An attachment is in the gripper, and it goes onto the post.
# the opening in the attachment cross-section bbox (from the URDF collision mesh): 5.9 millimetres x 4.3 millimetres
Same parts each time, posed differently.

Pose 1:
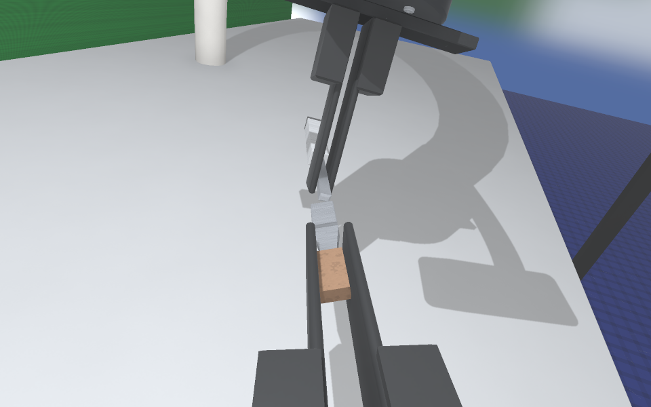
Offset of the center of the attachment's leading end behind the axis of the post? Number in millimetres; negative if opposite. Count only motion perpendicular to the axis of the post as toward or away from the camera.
-1
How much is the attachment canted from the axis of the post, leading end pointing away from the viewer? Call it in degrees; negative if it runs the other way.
0
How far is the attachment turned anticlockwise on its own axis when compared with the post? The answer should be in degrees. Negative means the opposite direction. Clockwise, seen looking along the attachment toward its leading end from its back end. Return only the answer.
24
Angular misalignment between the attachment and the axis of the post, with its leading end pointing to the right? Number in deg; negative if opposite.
0

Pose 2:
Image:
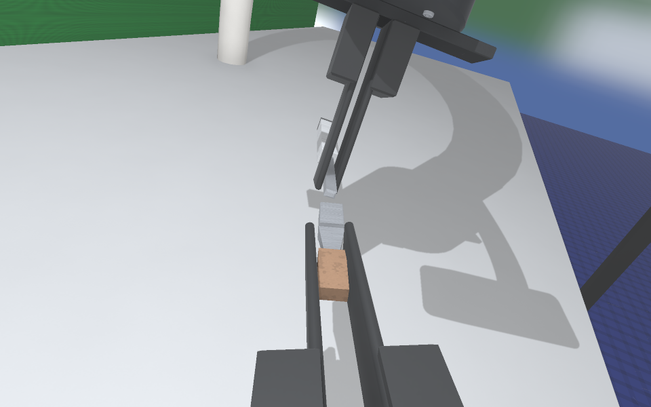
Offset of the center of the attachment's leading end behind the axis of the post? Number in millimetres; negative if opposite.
1
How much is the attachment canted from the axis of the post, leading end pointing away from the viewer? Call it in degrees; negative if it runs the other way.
0
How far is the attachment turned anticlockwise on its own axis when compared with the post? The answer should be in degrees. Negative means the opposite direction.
13
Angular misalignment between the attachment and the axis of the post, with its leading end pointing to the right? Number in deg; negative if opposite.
1

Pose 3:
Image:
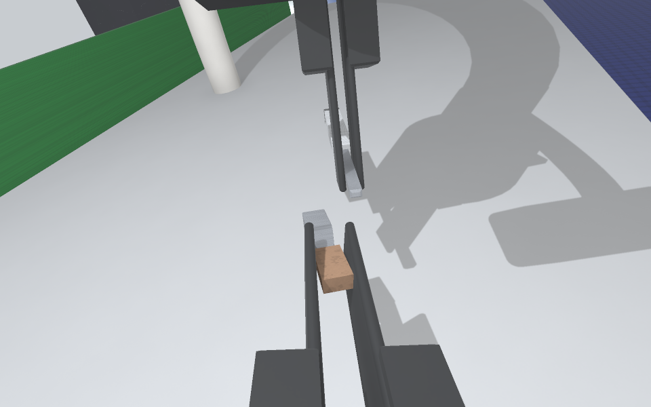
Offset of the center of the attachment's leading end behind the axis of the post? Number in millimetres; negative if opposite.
8
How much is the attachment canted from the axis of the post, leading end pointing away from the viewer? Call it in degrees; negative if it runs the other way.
9
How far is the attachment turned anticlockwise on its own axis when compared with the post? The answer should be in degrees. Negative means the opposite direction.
-1
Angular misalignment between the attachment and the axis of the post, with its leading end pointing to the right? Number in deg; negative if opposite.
-7

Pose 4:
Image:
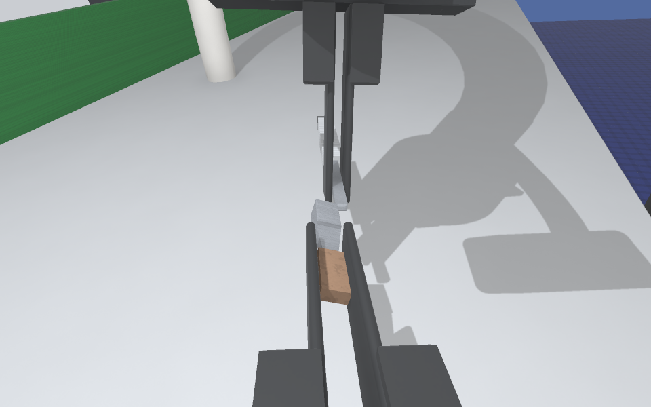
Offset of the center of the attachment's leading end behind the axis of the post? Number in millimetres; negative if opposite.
-2
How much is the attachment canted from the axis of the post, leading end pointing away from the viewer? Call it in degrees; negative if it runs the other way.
1
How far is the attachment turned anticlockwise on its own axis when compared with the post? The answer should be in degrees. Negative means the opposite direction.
-15
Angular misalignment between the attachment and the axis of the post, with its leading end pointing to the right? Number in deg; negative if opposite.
0

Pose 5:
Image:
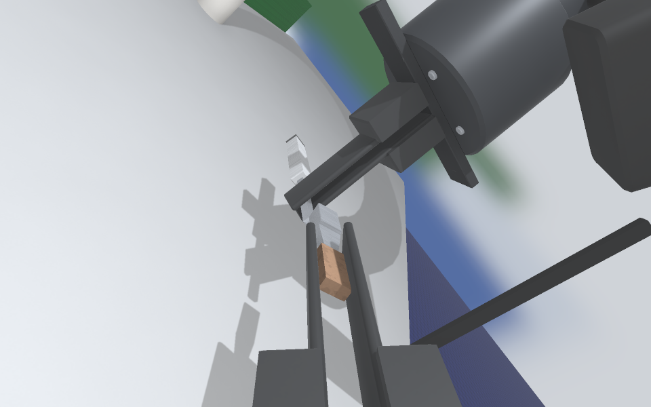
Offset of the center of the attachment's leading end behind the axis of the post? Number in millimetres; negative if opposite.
-8
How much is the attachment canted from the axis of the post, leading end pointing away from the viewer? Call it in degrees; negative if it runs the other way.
4
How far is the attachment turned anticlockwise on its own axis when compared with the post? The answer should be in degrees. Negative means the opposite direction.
23
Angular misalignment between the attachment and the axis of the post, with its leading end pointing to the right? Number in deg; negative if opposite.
2

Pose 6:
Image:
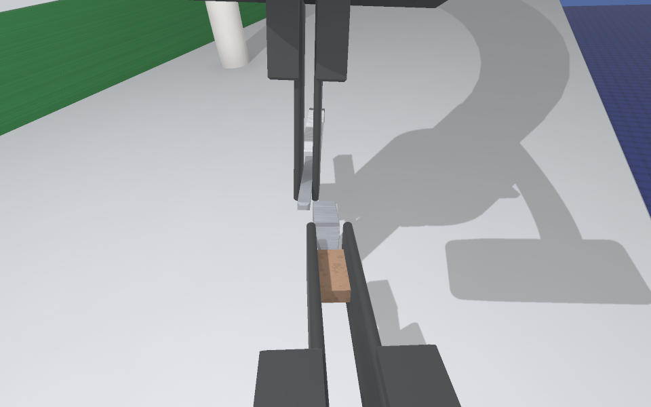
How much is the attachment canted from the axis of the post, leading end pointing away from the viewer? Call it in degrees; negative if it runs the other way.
3
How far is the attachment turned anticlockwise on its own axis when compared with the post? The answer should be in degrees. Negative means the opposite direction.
0
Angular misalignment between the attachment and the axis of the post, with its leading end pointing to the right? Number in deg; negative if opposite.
-5
